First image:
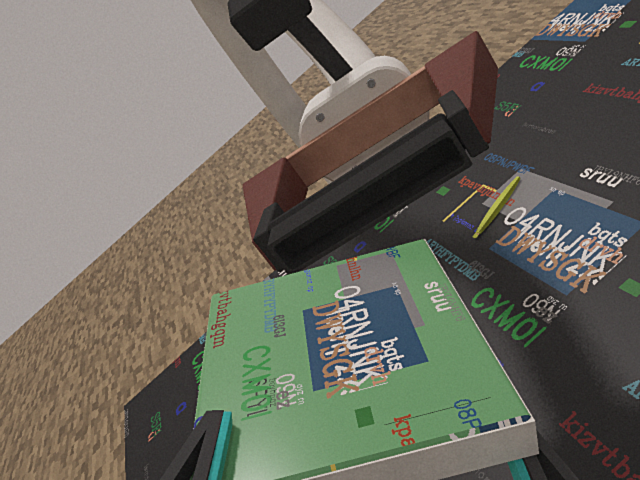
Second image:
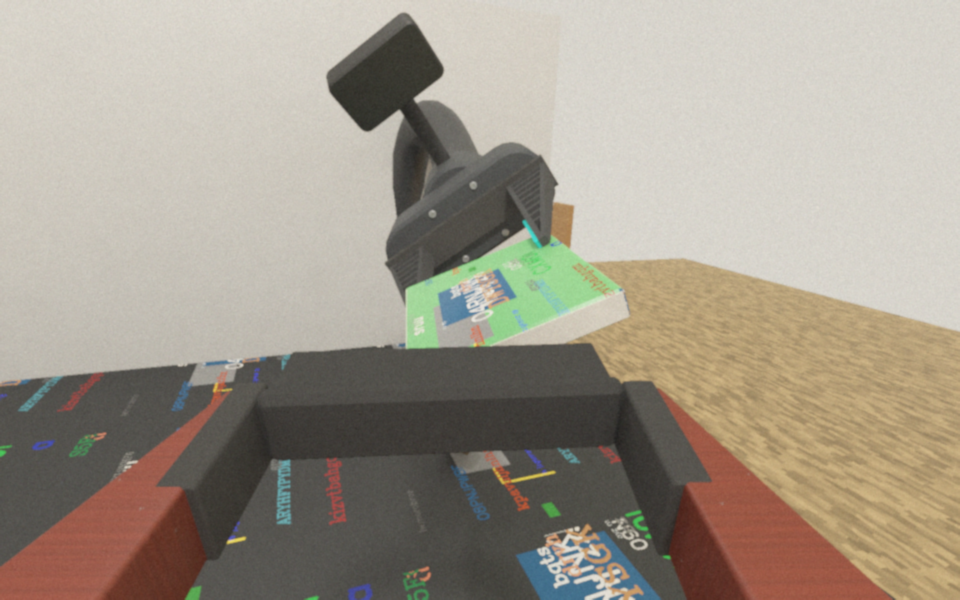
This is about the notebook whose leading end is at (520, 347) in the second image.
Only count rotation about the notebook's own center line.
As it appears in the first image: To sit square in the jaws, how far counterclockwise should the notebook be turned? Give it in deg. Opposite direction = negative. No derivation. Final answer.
-14
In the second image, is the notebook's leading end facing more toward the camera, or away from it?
Toward
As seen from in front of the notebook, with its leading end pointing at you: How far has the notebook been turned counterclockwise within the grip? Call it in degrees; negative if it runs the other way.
-14
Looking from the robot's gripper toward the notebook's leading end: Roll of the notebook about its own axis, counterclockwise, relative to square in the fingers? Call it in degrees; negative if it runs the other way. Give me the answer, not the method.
14
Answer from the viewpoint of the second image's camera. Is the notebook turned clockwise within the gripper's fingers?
Yes
